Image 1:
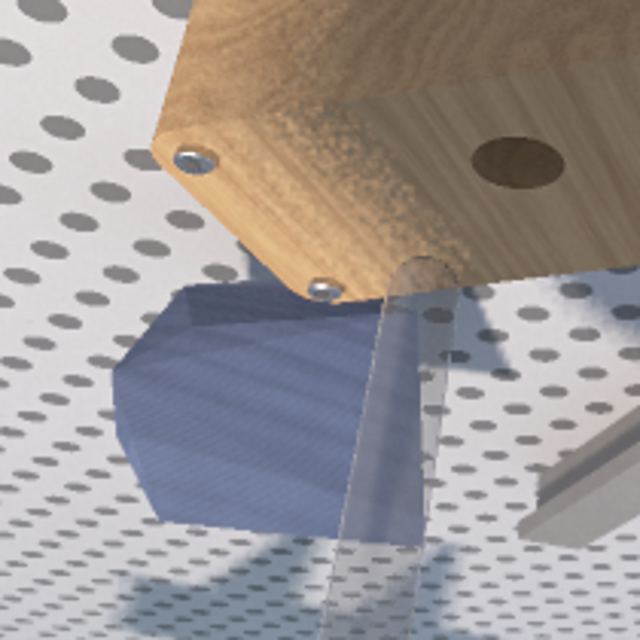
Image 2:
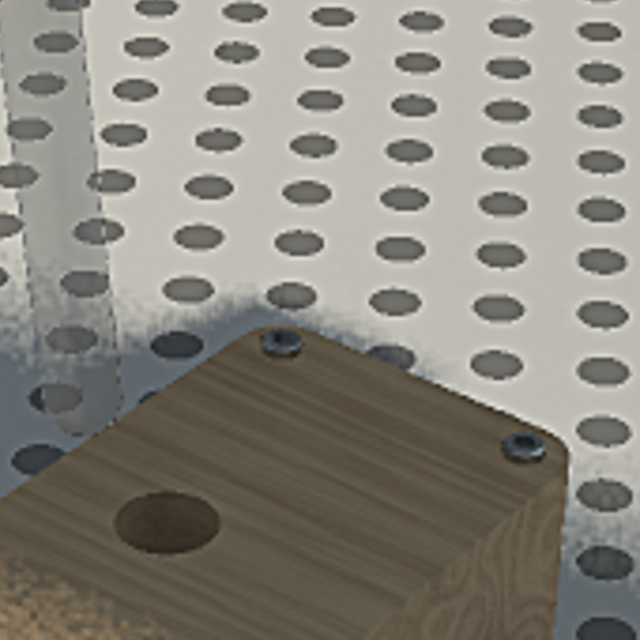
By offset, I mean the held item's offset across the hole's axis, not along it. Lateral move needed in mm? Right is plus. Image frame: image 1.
9.4 mm

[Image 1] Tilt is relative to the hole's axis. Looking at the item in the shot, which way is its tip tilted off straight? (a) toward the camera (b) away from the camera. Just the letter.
b
